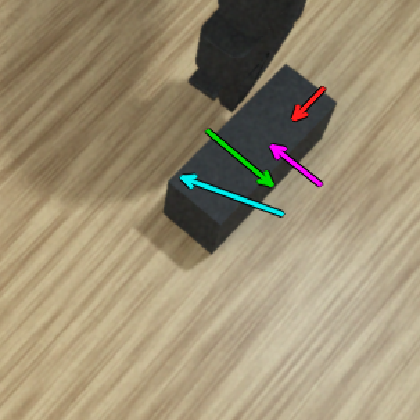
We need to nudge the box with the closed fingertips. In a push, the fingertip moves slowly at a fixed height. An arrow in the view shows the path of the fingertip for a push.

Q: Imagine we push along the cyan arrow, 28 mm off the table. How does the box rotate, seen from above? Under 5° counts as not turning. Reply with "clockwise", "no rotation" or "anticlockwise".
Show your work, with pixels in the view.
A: The push goes from (281, 214) to (182, 177).
In the view, it goes mostly left.
The center of mass is at (248, 158).
The push's line passes below the center of mass.
Pushing left, below the center of mass, turns it clockwise.
Answer: clockwise
